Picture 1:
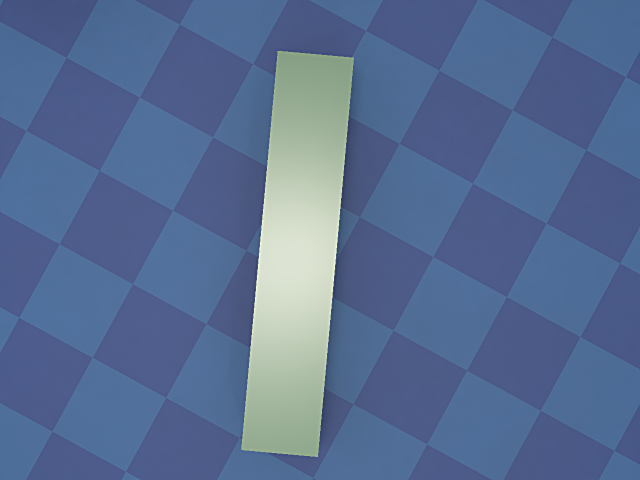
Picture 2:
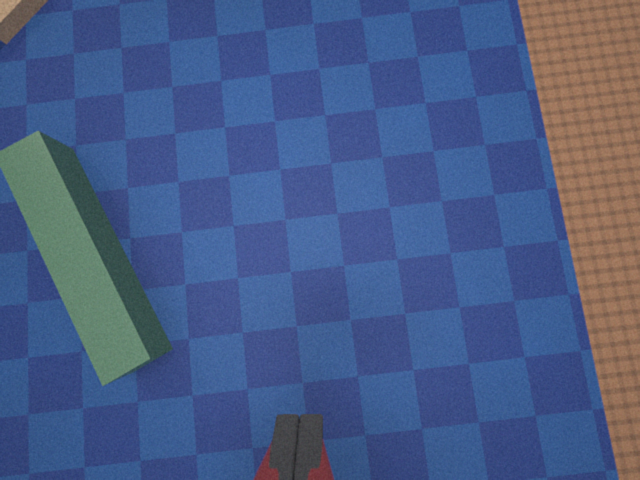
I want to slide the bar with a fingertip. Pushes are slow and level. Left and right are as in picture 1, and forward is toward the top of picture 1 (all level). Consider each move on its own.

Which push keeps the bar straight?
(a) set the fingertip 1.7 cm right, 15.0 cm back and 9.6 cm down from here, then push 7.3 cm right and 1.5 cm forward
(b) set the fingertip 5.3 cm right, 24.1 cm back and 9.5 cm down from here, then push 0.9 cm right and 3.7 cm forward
(b)

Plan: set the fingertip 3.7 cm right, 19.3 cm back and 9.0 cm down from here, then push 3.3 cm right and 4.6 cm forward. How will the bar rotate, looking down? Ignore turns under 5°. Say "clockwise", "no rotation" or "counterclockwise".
counterclockwise

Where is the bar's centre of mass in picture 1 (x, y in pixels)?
[298, 253]

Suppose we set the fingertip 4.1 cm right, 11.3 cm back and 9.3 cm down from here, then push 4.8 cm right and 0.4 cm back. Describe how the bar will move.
It slides, and turns clockwise by about 25° (seen from above).

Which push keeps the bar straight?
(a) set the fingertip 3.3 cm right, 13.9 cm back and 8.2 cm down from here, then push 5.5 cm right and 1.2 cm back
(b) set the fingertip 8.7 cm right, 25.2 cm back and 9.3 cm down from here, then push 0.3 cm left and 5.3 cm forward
(b)

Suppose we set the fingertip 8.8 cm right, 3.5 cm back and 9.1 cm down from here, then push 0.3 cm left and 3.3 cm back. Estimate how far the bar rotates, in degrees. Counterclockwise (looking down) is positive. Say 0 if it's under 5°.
0
